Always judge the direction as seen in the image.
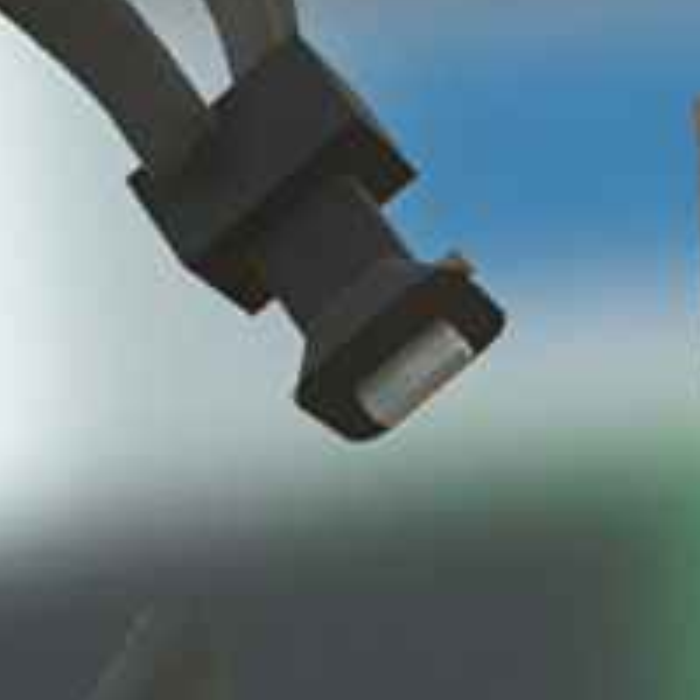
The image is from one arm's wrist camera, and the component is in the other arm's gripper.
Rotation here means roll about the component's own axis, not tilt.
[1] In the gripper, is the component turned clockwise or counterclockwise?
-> clockwise

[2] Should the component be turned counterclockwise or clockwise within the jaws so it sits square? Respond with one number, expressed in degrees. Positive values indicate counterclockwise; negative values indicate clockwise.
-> 22.3
